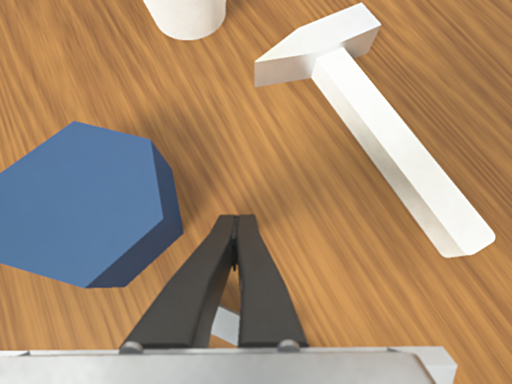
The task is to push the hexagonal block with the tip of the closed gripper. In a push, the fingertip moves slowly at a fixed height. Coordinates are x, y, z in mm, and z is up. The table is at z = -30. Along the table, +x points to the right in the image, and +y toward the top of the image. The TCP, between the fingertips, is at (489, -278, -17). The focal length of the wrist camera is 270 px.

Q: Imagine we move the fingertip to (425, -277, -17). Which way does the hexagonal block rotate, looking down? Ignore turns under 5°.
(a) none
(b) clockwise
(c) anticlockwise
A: b

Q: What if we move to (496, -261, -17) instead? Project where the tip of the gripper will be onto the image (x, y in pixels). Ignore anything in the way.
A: (250, 199)

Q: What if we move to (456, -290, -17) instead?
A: (178, 249)

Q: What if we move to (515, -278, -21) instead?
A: (282, 230)
